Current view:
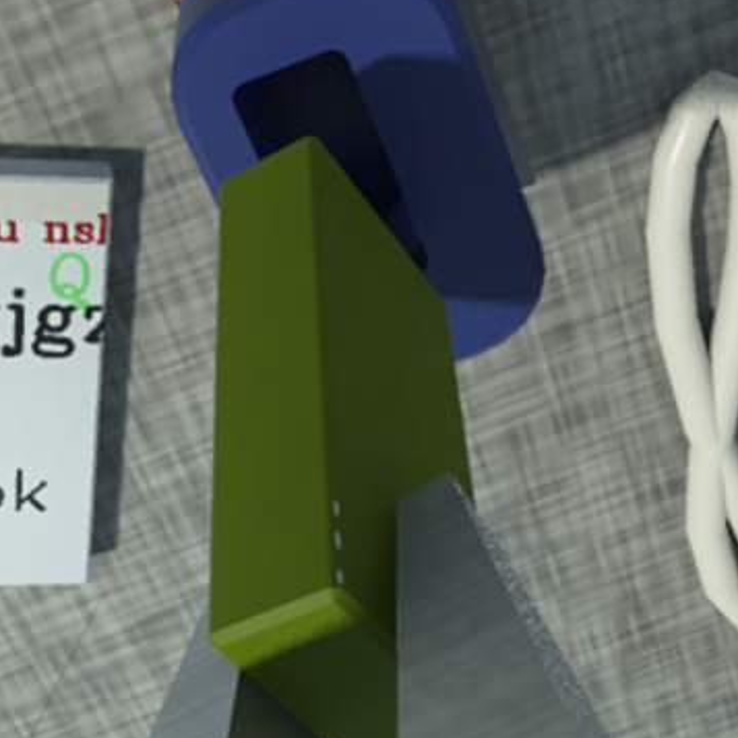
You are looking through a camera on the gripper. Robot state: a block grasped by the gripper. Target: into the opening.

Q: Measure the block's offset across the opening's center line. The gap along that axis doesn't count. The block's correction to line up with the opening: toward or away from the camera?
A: Toward
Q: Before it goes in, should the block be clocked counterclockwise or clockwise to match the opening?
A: clockwise
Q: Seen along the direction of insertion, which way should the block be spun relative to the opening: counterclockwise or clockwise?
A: It should be spun clockwise.
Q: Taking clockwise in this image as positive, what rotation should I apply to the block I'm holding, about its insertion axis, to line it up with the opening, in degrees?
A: +11.0°
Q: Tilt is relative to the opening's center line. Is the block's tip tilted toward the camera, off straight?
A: Yes.
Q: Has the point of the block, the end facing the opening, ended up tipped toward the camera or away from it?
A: Toward the camera
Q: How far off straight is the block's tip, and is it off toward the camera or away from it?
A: 11.0°, toward the camera
